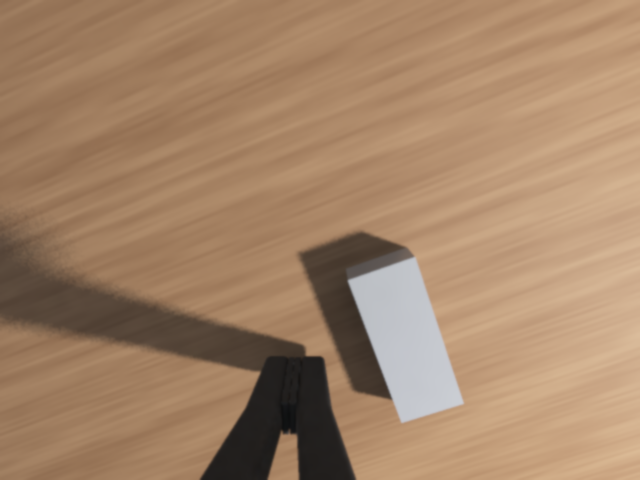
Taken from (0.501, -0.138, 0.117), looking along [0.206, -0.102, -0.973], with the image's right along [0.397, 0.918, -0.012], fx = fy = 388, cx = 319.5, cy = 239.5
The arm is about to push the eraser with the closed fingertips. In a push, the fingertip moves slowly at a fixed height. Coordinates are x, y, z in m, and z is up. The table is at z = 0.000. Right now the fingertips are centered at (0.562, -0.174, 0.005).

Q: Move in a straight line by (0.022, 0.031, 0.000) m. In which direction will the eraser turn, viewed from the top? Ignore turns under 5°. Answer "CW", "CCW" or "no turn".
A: CCW
